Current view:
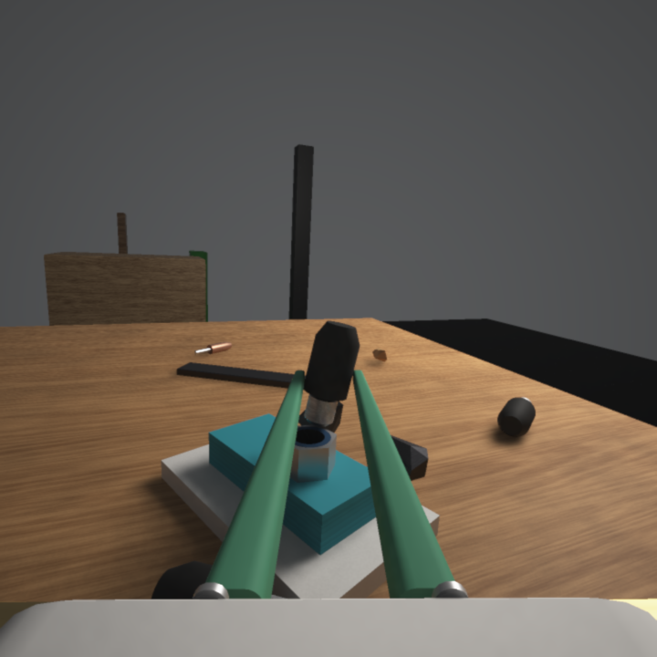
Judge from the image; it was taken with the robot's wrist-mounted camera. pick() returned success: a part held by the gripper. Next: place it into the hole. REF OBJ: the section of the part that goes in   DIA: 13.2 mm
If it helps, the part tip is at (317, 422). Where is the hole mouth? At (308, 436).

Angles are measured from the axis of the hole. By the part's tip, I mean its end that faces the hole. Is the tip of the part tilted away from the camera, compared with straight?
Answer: No
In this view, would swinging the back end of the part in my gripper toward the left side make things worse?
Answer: No
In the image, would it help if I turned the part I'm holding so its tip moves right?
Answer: Yes
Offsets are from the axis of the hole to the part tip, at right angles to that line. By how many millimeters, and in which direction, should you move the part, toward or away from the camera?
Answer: 12 mm toward the camera
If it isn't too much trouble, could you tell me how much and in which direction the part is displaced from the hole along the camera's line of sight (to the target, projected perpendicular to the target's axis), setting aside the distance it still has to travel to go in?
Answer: 12 mm away from the camera
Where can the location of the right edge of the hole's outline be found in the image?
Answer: (324, 437)
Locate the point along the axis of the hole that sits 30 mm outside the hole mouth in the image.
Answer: (311, 367)
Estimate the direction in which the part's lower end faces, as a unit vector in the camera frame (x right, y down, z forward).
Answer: [-0.23, 0.97, 0.12]
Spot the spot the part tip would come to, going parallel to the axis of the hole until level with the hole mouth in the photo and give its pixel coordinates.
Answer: (317, 424)
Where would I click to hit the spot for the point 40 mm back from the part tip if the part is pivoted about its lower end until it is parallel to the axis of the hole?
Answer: (321, 334)
